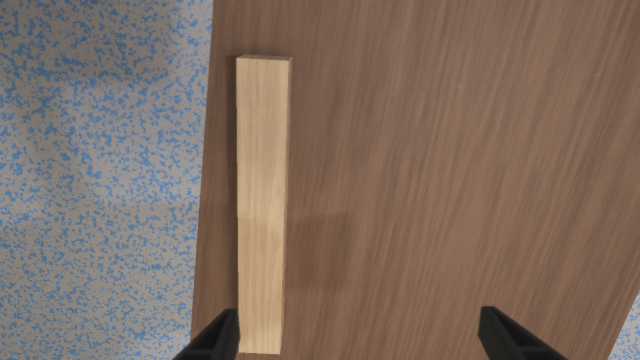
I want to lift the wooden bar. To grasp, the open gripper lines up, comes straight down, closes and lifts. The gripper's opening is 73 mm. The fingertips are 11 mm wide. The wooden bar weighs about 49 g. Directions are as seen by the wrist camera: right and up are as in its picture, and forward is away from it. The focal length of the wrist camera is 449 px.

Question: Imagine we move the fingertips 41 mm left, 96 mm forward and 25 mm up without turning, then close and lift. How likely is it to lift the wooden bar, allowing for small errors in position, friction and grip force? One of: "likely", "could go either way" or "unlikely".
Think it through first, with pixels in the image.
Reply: Open fingertips: (194, 216) and (334, 215)
Their height above the table: 12 mm
Way in: clear.
The fingers overlap it by 10 mm from their tips.
Width at the pads: 23 mm
Once gripped, the pads press on it head-on.
Weight: about 49 g
Center of mass: (263, 214), 1 mm horizontally from the middle of where it's gripped
The pads can hold that.
Answer: likely
